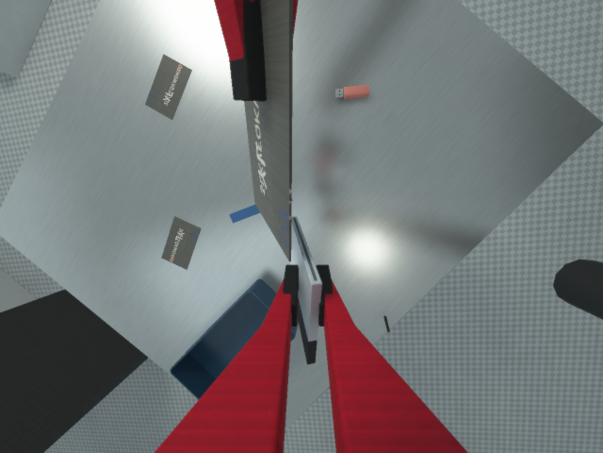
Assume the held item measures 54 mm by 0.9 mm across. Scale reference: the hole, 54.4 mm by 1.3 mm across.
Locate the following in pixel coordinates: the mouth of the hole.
(302, 242)

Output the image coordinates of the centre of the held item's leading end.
(269, 227)

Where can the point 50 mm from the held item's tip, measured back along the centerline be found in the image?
(263, 123)

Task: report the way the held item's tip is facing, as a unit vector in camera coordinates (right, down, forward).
[-0.04, 0.81, 0.58]

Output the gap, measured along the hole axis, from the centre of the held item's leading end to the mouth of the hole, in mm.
3.0 mm

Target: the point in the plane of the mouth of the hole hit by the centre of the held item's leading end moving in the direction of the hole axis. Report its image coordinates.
(270, 232)

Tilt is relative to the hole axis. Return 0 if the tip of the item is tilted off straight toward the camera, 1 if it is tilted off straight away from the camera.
1

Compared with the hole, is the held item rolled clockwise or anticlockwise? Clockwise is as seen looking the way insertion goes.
anticlockwise

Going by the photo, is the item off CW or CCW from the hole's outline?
It's off 15° CCW.

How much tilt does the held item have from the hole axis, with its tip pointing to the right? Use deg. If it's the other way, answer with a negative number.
0

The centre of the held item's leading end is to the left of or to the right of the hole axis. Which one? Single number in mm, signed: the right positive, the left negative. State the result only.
-16.4

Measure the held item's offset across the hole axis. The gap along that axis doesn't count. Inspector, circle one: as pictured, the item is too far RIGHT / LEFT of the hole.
Left

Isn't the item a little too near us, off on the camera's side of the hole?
No

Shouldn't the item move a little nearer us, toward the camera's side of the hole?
Yes

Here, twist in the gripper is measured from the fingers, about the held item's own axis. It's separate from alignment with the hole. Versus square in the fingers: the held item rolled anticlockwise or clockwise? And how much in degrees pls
clockwise, 13°

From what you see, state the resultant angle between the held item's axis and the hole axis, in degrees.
7°
